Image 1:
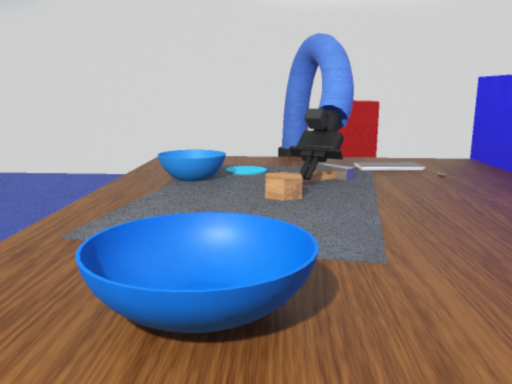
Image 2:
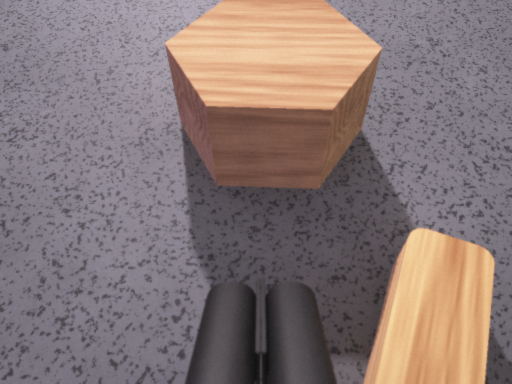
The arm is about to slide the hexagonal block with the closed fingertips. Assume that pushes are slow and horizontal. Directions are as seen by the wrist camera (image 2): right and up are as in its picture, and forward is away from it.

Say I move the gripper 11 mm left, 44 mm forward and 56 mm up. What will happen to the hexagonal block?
It slides, and turns clockwise by about 15° (seen from above).

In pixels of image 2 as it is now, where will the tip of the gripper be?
(227, 105)

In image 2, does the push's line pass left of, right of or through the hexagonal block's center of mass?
Left of it
